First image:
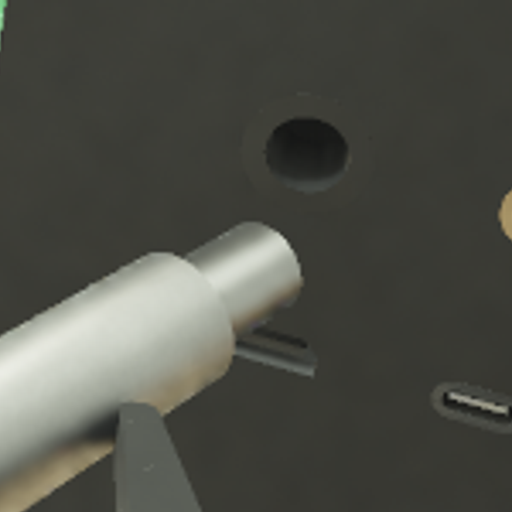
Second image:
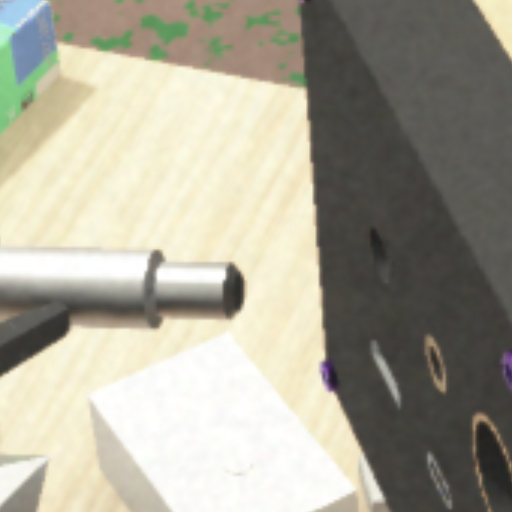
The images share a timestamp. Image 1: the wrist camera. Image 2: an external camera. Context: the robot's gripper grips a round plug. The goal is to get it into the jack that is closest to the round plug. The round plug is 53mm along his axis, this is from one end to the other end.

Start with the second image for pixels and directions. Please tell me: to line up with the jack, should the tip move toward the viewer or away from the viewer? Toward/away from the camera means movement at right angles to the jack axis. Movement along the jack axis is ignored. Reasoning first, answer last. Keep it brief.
The second image: tip at (239,291), jack at (379,255)
The first image: tip at (272,260), jack at (307,155)
Let g be the gap along the axis, d the offset away from the second image's camera, and s the offset downward in the second image
s ≈ 0.0 mm
In the second image it looks 23.1 mm out along the axis: 0.98 g + 0.22 d = 23.1
In the first image it looks -1.1 mm across the axis (right is positive): -0.74 d + 0.68 s = -1.1
Solving: g = 23.2 mm, d = 1.5 mm
=> Toward
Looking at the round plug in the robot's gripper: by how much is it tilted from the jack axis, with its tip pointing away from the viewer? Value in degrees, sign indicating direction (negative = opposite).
-27
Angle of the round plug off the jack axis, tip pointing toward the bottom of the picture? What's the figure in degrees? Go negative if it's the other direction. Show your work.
Tip at (239,291)
30 mm back along its center line: (63,286)
If it were straight, that would be at (57,339)
The difference has a component of 50.3 px toward the top of the picture
At about 6.25 px/mm, that's 50.3 / 6.25 = 8.0 mm
Its rear end leans asin(8.0 / 30) = 15° that way, so its tip points toward the bottom of the picture
=> 15
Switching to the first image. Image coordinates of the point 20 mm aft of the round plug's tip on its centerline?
(135,344)
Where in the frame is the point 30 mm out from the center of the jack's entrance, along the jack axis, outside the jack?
(276,289)
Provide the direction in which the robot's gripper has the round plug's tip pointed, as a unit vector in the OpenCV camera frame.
[0.73, -0.28, 0.63]
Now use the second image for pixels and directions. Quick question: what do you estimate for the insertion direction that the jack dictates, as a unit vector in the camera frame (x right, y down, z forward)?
[0.95, -0.24, 0.21]
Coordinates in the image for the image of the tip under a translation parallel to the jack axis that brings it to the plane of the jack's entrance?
(377,255)
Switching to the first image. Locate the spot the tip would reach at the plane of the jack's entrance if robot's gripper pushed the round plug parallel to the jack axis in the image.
(296,160)
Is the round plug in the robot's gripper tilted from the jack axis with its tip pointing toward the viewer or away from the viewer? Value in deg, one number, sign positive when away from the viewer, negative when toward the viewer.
-7
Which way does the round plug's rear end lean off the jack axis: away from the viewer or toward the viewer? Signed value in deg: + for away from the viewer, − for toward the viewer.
7
